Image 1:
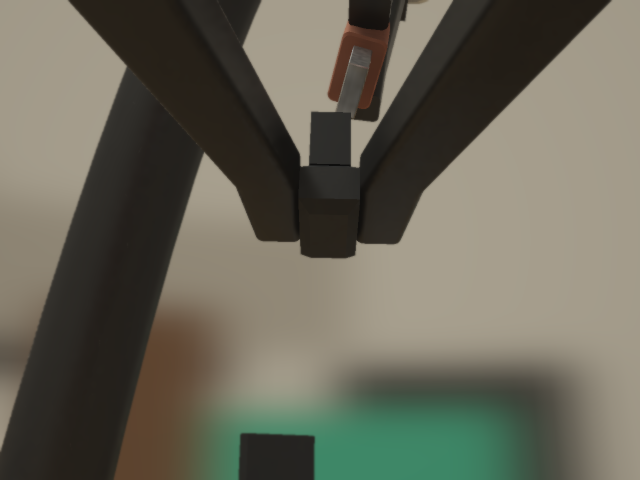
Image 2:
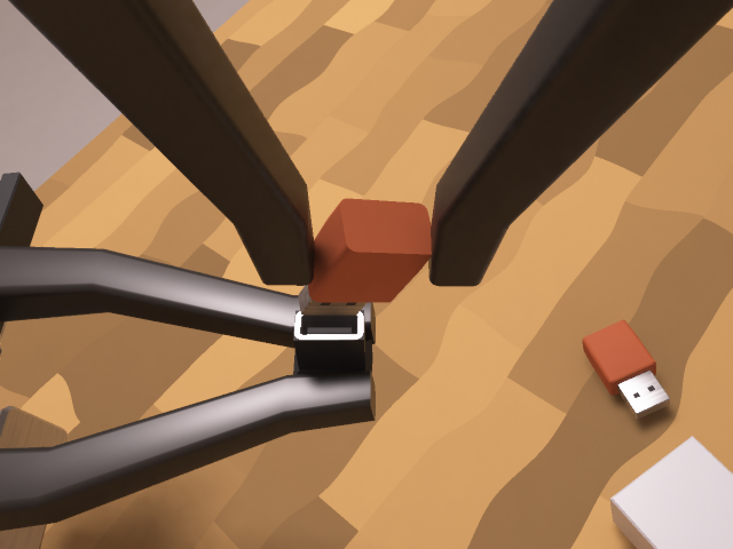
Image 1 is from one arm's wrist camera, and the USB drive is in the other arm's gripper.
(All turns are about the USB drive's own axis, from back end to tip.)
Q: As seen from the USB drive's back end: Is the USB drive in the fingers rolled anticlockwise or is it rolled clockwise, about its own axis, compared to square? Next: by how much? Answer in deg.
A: 10° anticlockwise
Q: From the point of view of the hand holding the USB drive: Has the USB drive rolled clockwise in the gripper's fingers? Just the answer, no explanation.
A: No
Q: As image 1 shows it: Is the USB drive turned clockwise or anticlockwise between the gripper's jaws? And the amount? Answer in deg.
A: 10° clockwise
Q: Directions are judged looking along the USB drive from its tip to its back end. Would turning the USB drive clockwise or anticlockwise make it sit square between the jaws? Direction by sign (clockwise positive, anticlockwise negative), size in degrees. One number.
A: -10
